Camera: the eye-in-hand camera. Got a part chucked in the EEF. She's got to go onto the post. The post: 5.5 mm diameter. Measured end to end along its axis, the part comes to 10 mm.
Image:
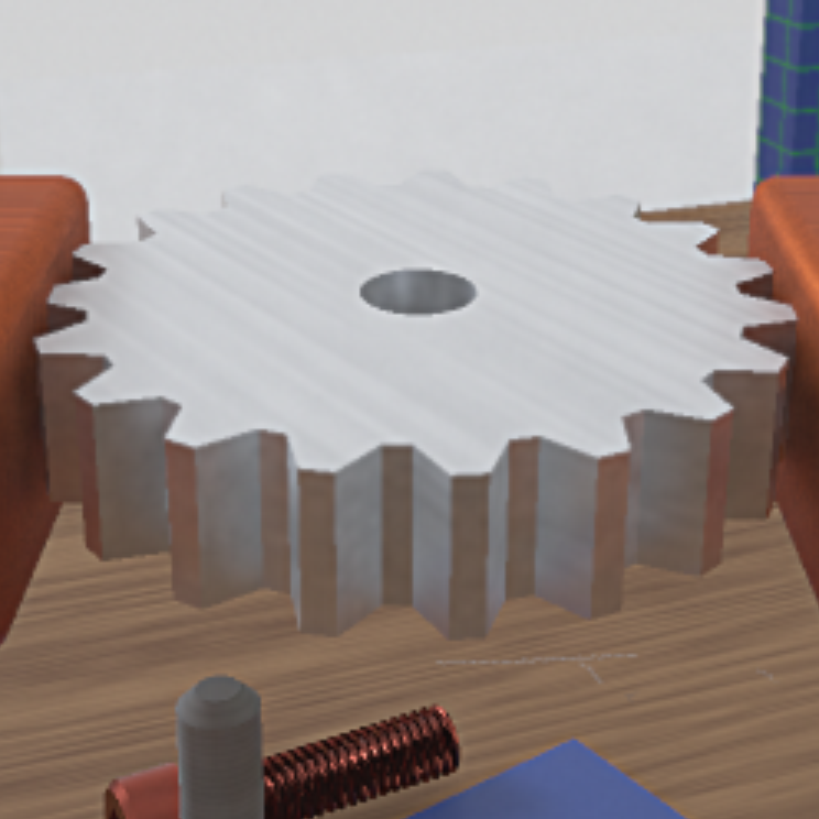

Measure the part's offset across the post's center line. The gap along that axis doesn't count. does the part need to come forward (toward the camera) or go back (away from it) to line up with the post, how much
forward, 4.3 mm
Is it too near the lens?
No
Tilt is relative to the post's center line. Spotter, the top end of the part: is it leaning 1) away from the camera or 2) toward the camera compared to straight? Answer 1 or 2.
2
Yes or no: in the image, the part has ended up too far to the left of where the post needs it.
No
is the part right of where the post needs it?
yes
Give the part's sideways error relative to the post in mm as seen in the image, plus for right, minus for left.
+13.2 mm
